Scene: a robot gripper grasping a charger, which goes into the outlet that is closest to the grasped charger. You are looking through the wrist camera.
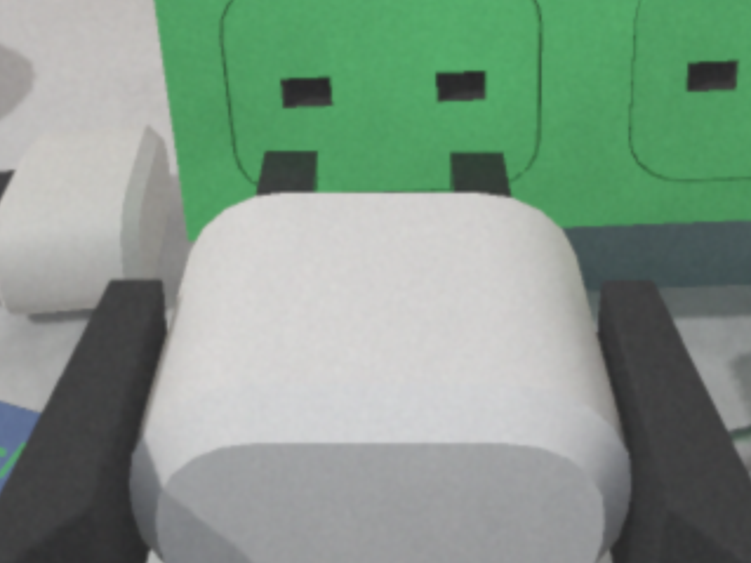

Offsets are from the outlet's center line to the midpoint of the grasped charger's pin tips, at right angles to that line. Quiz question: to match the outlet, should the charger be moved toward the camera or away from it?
Away from it

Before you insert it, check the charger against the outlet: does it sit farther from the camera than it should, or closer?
Closer

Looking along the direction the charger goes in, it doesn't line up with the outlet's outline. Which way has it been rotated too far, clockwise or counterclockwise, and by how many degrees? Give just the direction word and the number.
clockwise 3

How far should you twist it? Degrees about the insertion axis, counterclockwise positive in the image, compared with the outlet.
+3

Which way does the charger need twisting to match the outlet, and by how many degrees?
Counterclockwise, 3°
